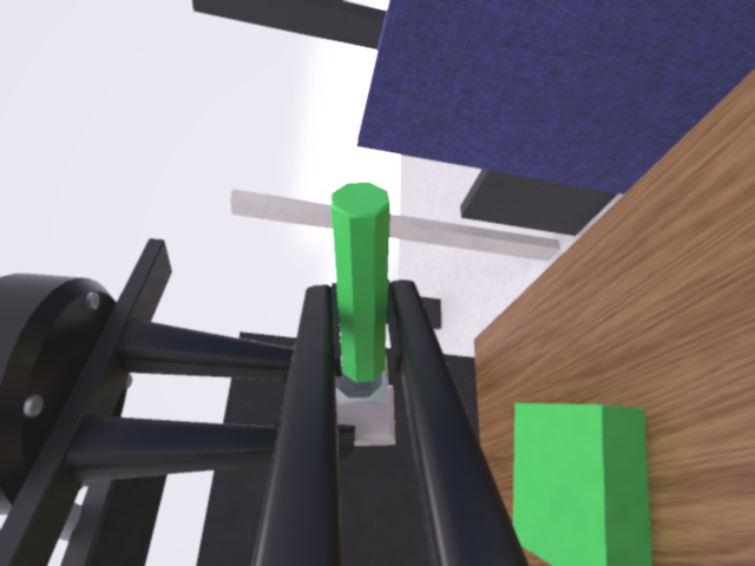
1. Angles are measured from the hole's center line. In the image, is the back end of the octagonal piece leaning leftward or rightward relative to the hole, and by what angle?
Rightward, 3.4°
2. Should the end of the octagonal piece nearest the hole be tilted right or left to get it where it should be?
right
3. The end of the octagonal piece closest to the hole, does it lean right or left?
It leans left.
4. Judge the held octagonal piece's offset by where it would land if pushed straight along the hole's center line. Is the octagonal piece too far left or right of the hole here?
right
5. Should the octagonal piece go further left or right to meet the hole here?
left
